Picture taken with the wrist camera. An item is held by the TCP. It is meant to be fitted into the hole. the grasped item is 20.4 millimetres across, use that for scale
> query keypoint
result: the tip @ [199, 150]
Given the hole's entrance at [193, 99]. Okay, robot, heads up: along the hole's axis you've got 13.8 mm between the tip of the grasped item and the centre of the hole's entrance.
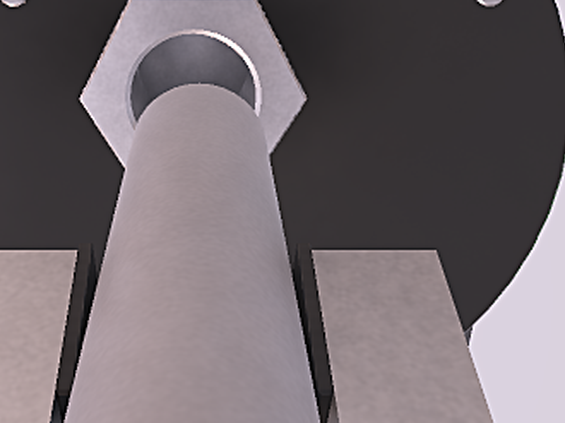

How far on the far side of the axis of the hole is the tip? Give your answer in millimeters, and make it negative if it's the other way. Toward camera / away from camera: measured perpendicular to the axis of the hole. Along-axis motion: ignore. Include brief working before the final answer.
Tip at [199, 150], hole at [193, 99]
Gap along the axis ≈ 13.8 mm
Pushed straight in, it lands at [198, 121]
Its miss has a component of 21.2 px further from the camera
Scale that way ≈ 5.92 px/mm
Offset = 21.2 / 5.92 = 3.6 mm
Answer: +3.6
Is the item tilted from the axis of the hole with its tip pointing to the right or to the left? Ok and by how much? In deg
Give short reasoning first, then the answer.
Tip at [199, 150]
50 mm back along its center line: [194, 332]
If it were straight, that would be at [201, 335]
The difference has a component of 6.9 px to the left
At about 10.36 px/mm, that's 6.9 / 10.36 = 0.7 mm
Its tail end leans asin(0.7 / 50) = 1° that way, so its tip points to the right
Answer: 1 degree right
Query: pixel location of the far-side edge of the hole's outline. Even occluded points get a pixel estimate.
[193, 159]
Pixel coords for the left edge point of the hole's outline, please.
[130, 100]
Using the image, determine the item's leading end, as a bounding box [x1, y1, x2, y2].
[132, 84, 265, 211]
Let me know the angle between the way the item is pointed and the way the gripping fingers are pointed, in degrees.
14
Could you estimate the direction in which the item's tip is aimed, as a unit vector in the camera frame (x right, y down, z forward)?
[0.01, -0.52, 0.86]
